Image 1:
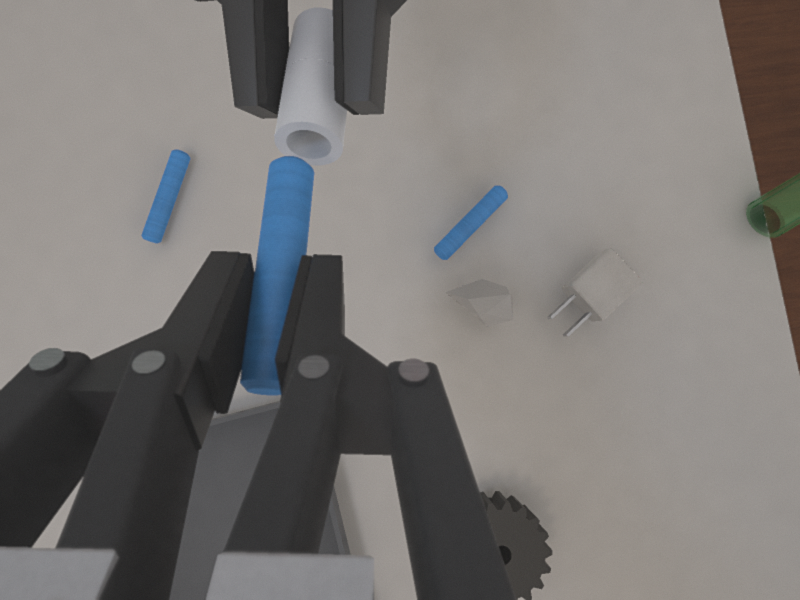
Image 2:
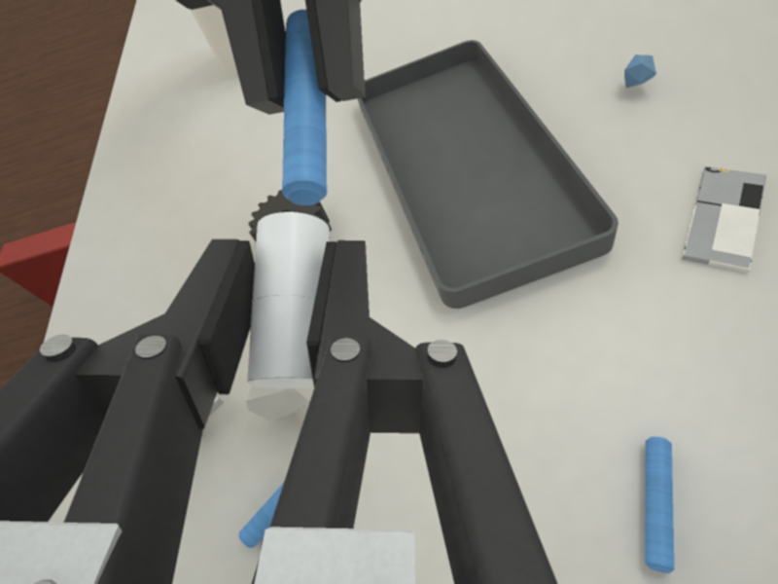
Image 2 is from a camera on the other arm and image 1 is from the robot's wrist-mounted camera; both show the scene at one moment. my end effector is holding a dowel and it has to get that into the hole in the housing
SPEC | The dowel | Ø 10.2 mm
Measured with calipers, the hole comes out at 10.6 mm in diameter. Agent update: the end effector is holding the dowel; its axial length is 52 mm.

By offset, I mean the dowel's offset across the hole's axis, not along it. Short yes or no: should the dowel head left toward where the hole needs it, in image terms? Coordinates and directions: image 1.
No

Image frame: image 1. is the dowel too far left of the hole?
yes

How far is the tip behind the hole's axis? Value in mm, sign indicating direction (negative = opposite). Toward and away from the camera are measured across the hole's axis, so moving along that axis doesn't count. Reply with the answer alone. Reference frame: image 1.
-0.5

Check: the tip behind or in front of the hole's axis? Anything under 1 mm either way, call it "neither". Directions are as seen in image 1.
neither

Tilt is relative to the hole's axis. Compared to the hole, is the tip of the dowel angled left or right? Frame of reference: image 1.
Left.

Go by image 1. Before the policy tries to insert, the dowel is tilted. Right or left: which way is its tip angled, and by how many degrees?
Left, 2 degrees
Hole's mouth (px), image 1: x=308, y=144
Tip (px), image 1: x=292, y=165
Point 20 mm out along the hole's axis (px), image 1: x=298, y=219
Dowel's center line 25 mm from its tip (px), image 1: x=280, y=265
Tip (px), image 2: x=304, y=197
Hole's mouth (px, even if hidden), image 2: x=293, y=228
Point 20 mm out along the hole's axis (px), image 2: x=296, y=152
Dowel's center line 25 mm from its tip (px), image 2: x=305, y=106
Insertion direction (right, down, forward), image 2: [0.02, 0.95, -0.31]
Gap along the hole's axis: 6.8 mm
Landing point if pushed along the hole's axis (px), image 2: x=303, y=225
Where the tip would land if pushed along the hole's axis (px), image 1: x=296, y=141
